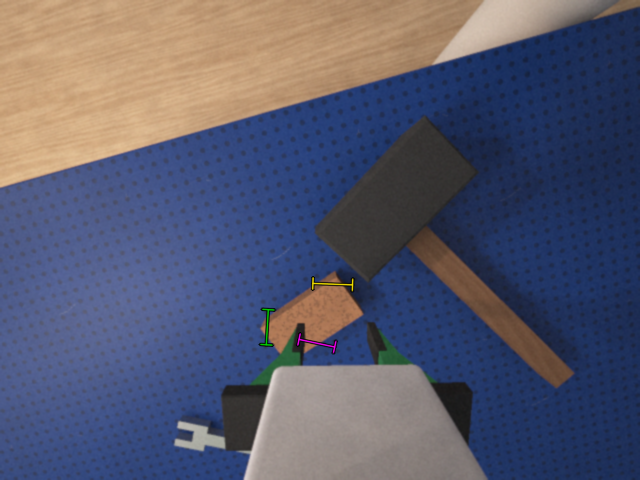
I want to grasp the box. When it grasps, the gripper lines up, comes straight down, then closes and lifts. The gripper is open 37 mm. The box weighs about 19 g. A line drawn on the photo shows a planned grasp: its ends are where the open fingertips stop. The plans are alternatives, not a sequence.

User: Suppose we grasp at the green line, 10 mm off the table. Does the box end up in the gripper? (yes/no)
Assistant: no

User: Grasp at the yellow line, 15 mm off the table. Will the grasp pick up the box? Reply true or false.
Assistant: false

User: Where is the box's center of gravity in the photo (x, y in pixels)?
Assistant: [312, 316]
